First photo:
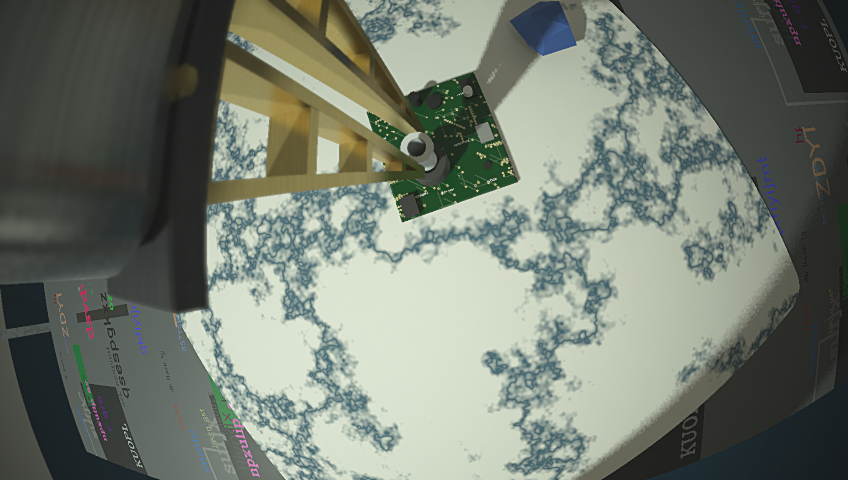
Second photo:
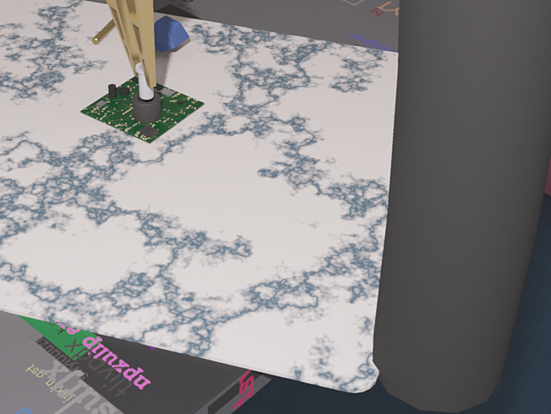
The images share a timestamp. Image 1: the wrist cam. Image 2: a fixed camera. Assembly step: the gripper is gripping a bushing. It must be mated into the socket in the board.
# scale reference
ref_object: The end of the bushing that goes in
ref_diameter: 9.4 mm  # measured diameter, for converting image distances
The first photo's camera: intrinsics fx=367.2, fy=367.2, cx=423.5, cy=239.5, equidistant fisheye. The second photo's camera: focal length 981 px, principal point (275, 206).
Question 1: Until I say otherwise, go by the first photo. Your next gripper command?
It's lined up and straight, so slide it straight in.
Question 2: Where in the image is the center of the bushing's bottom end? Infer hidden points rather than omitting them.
(426, 160)
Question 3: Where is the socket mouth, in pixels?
(425, 160)
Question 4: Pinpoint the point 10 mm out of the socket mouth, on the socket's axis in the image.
(421, 155)
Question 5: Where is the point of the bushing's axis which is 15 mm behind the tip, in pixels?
(420, 151)
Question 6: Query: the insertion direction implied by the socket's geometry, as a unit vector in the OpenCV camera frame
[0.17, 0.01, 0.98]
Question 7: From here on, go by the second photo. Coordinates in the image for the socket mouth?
(146, 97)
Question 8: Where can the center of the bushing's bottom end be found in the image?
(146, 95)
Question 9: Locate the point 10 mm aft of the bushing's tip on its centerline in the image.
(145, 82)
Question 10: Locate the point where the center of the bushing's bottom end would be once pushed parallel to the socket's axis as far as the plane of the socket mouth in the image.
(146, 97)
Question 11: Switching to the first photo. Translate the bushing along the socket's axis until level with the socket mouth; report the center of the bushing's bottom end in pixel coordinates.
(426, 160)
